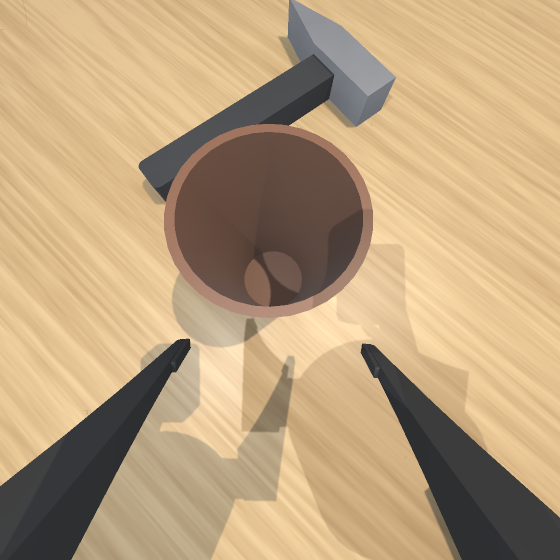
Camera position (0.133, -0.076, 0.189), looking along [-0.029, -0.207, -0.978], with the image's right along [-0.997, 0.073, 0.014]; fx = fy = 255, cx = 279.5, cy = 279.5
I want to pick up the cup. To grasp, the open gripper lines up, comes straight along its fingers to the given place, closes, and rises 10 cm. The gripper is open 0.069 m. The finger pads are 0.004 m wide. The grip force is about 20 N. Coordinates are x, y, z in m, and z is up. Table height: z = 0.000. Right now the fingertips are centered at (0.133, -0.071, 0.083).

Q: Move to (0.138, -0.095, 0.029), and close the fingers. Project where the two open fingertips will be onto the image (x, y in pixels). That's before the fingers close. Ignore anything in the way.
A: (210, 302) and (320, 305)

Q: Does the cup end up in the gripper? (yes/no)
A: no

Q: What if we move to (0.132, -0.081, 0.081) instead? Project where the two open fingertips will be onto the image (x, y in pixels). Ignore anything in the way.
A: (195, 318) and (358, 323)

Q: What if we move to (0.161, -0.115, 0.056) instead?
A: (155, 261) and (282, 265)
